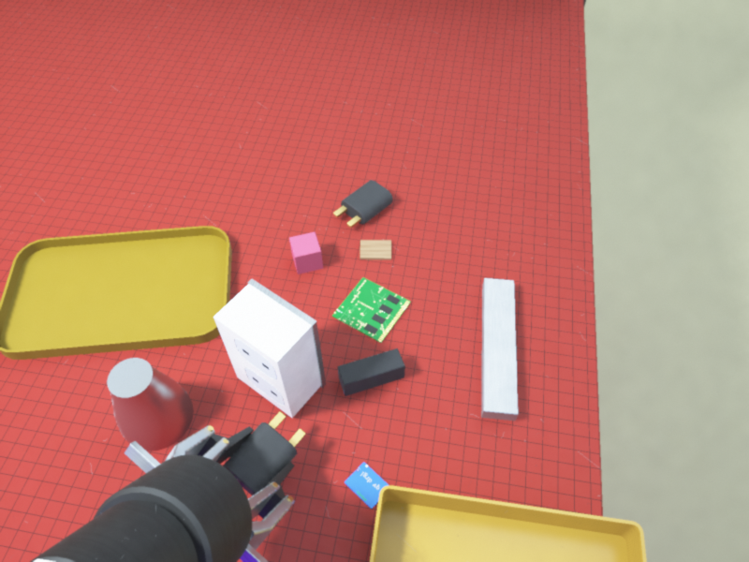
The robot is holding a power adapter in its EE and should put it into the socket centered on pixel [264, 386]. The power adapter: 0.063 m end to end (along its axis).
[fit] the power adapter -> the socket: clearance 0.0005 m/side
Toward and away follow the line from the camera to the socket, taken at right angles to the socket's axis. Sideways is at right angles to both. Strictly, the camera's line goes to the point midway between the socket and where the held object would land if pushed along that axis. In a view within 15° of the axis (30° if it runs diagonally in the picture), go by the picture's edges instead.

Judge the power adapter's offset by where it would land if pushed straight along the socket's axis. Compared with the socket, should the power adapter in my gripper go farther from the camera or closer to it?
It should go farther from the camera.

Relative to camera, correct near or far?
Far

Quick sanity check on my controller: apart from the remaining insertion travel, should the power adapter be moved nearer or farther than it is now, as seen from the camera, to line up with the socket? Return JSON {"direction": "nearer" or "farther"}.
{"direction": "farther"}

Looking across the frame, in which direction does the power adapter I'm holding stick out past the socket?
To the right.
